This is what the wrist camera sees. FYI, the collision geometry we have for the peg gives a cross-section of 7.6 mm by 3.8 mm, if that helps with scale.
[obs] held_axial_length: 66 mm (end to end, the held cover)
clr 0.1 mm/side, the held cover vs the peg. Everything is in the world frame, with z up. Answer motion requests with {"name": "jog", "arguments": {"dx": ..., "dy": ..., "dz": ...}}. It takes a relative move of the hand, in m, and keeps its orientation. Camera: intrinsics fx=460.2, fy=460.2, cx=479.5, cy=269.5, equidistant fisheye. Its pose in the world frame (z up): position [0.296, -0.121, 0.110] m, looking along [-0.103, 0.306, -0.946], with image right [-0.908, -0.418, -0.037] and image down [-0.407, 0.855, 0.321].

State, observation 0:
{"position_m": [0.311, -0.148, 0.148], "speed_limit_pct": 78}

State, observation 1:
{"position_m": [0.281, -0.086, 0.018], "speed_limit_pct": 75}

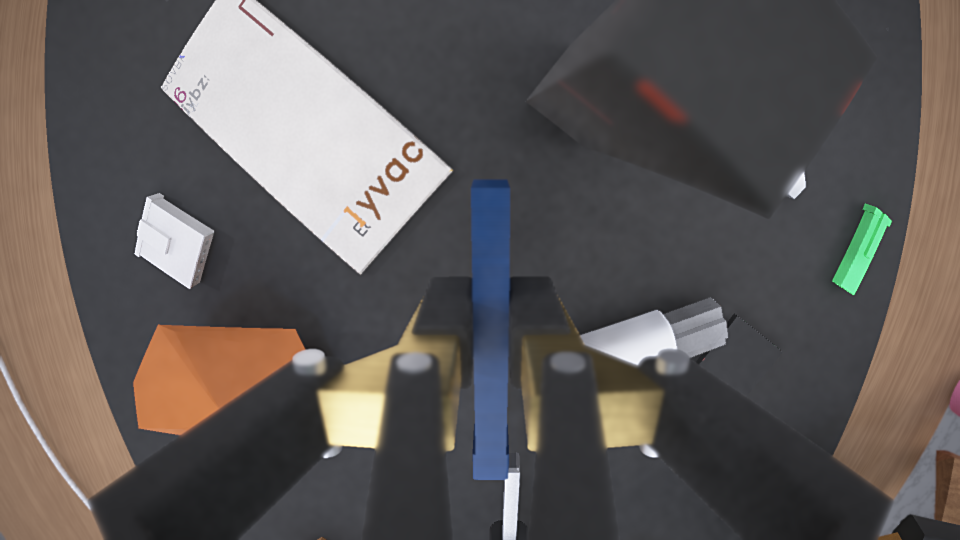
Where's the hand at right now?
[0.281, -0.086, 0.018]
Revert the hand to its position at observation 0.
{"name": "jog", "arguments": {"dx": 0.030, "dy": -0.062, "dz": 0.130}}
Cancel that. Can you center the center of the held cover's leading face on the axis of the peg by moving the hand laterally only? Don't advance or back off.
{"name": "jog", "arguments": {"dx": -0.005, "dy": -0.002, "dz": -0.004}}
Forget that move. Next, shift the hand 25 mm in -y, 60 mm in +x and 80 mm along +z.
{"name": "jog", "arguments": {"dx": 0.060, "dy": -0.025, "dz": 0.080}}
